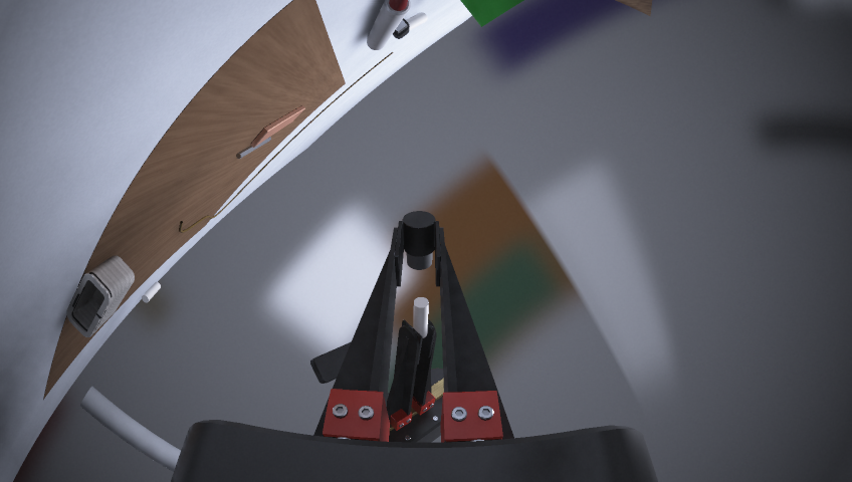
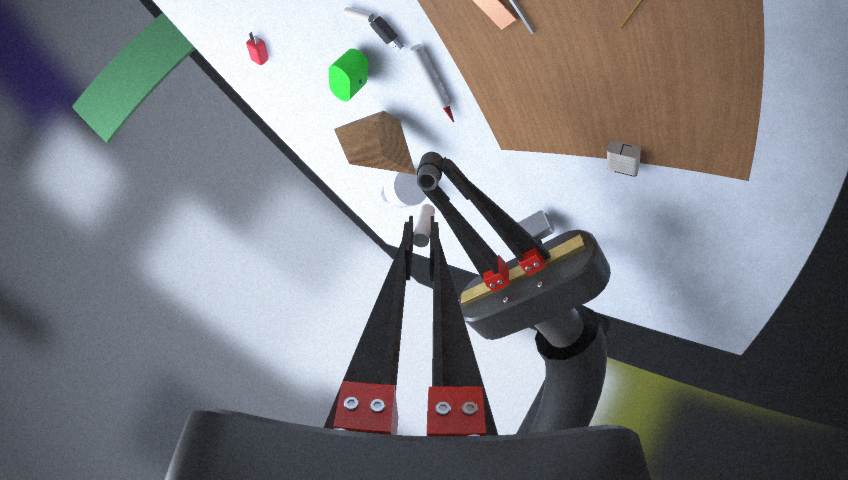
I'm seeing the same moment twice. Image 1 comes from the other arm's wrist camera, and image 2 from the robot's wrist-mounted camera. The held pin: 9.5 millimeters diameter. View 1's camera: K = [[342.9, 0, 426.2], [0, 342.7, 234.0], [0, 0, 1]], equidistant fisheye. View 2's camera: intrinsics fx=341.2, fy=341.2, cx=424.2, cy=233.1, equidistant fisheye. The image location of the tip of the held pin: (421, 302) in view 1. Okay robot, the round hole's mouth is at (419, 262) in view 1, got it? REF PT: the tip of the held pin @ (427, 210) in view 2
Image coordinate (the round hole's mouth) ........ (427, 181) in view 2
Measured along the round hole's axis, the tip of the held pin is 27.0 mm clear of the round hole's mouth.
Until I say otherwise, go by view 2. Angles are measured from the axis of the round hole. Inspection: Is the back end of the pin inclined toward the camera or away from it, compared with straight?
The back end is inclined 2° toward the camera.
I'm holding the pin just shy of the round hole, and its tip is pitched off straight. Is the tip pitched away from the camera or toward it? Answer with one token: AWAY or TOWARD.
AWAY
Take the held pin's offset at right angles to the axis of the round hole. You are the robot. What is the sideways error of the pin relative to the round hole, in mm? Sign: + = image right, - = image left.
+5 mm
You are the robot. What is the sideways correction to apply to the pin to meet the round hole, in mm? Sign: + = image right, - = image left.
-5 mm
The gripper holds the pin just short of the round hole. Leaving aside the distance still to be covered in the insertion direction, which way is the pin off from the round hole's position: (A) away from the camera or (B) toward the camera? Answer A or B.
A
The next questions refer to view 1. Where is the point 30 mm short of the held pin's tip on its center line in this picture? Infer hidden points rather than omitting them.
(420, 331)
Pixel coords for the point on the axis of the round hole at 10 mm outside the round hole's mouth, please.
(419, 275)
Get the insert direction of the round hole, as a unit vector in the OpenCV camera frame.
[0.00, -0.83, -0.55]
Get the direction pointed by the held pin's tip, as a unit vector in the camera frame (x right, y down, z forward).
[0.03, -0.82, -0.58]
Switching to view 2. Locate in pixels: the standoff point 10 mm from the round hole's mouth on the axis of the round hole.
(425, 188)
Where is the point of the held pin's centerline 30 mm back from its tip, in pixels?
(420, 238)
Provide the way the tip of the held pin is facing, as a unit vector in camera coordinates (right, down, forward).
[0.13, -0.57, 0.81]
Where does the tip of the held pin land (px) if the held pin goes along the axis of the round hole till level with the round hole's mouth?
(432, 188)
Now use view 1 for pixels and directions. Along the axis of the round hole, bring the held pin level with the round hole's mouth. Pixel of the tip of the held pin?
(420, 269)
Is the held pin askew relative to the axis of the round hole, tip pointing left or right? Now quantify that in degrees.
right, 2°
